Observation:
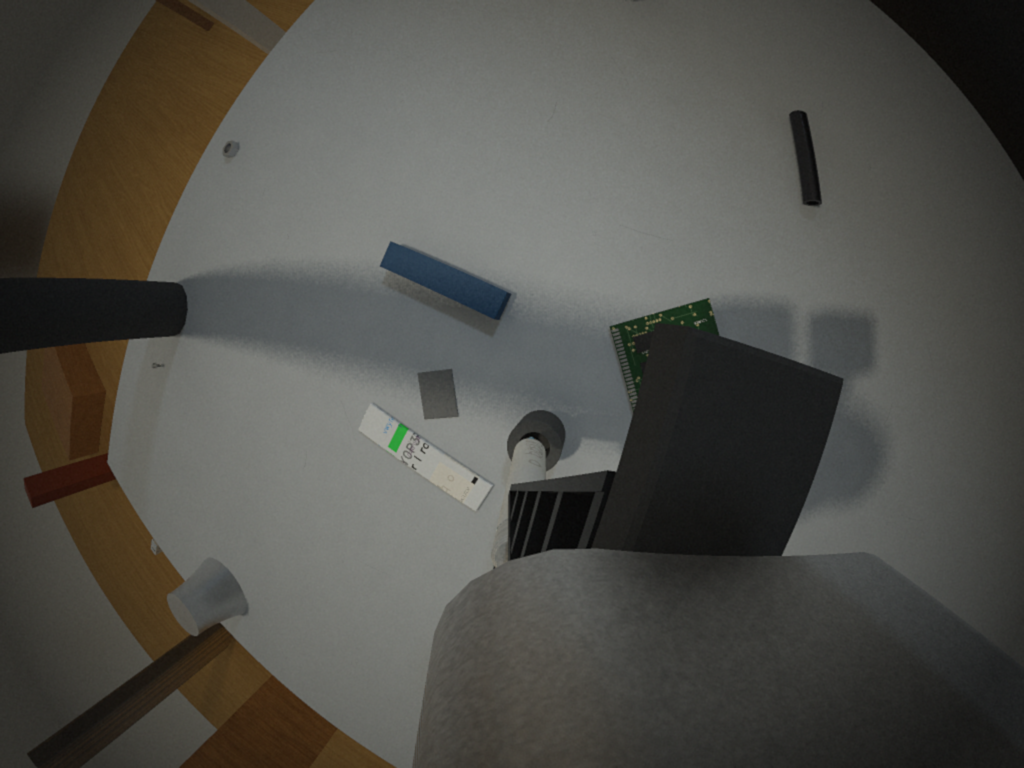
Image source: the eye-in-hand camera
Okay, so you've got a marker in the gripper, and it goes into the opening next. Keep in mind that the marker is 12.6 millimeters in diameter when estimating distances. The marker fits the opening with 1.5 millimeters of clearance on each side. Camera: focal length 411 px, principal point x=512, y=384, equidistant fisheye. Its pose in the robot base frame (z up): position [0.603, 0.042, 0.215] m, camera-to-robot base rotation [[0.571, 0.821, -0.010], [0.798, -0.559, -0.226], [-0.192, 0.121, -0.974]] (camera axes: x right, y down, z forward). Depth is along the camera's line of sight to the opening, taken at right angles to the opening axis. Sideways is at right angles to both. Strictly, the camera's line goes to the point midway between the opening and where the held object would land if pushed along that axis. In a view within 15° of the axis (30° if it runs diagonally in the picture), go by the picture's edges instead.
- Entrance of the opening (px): x=533, y=447
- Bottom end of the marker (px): x=531, y=438
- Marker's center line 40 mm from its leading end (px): x=528, y=469
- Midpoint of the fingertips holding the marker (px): x=518, y=518
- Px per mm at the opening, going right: 2.1
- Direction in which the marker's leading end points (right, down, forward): [0.07, -0.15, 0.99]
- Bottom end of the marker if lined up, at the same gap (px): x=530, y=453
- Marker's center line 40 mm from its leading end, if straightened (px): x=514, y=466
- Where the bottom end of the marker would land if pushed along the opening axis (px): x=534, y=432
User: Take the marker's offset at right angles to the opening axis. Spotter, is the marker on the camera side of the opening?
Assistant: Yes
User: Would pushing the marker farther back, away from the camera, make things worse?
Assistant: No
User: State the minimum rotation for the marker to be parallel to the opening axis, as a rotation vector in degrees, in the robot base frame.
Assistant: [5, -5, 0]
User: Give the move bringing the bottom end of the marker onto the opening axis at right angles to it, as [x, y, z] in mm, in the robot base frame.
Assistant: [5.9, -4.4, 0.0]
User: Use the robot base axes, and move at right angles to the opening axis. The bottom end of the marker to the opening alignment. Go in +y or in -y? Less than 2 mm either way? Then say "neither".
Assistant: -y
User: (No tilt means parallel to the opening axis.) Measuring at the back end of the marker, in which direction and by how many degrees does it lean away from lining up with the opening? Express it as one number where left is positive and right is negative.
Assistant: -7°
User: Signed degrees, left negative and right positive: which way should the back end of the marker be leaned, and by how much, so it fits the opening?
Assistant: -7°
